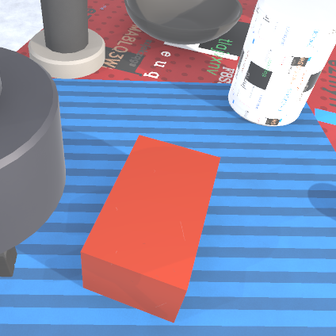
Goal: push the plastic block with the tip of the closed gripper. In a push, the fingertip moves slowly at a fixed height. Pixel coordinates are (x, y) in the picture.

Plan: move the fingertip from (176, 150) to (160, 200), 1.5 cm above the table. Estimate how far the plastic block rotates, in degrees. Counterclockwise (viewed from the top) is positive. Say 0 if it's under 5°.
0

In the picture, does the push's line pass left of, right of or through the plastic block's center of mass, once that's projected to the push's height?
Through it

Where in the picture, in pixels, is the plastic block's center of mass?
(154, 219)
